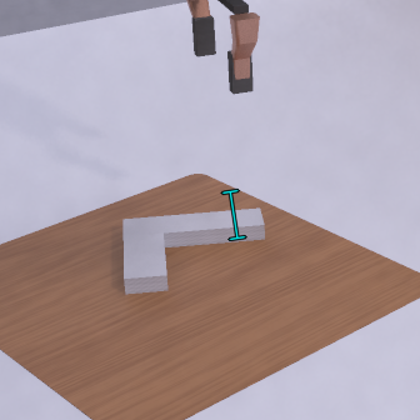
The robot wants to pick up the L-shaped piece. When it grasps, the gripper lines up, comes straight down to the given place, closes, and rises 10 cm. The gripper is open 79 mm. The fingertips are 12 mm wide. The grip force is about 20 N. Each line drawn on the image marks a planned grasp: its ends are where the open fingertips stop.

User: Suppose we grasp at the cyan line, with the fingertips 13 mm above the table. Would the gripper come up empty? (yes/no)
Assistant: yes
